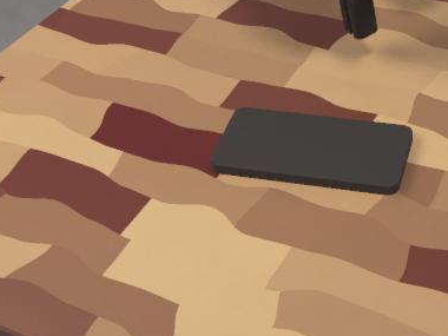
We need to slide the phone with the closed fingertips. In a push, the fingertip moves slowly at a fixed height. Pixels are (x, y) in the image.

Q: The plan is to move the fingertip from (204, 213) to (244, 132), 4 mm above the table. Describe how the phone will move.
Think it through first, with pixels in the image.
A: In the image, it goes mostly up.
The center of mass is at (312, 149).
The push's line passes left of the center of mass.
Pushing up, left of the center of mass, turns it clockwise.
Answer: It slides, and turns clockwise by about 30° (seen from above).
